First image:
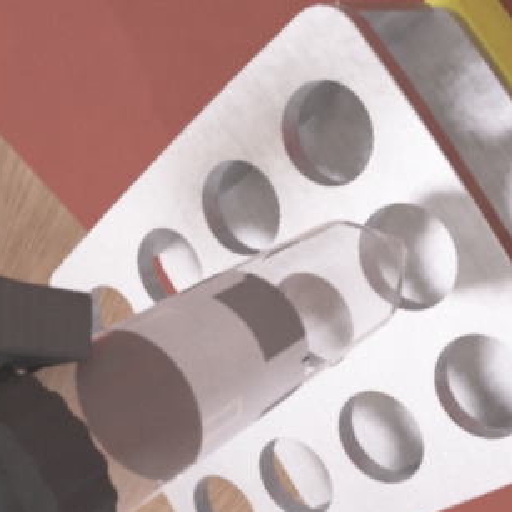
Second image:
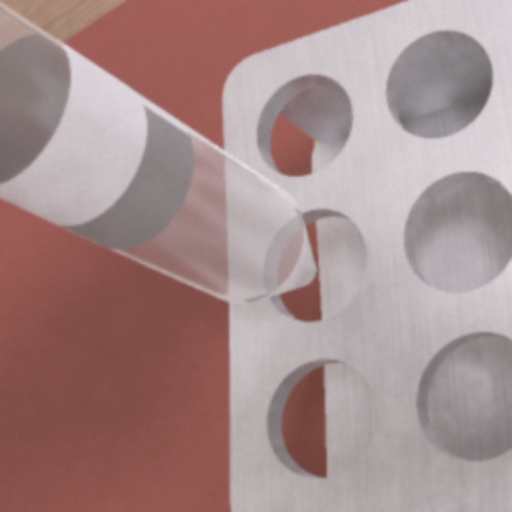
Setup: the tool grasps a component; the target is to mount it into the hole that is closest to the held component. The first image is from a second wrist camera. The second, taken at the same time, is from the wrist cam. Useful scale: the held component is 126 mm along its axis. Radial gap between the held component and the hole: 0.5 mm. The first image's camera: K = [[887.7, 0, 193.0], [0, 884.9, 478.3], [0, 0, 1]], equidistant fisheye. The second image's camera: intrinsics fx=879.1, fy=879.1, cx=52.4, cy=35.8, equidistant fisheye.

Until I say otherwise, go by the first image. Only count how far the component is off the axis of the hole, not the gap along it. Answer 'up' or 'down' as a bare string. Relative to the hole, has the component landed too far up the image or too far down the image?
up

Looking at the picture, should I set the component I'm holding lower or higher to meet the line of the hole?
lower

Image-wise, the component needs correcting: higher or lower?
Lower

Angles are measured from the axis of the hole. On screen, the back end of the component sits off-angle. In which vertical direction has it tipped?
Down

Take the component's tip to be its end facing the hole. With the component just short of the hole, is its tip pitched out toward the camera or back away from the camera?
Back away from the camera

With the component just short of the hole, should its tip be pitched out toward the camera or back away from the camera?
Out toward the camera

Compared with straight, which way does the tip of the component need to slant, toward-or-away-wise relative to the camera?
Toward the camera
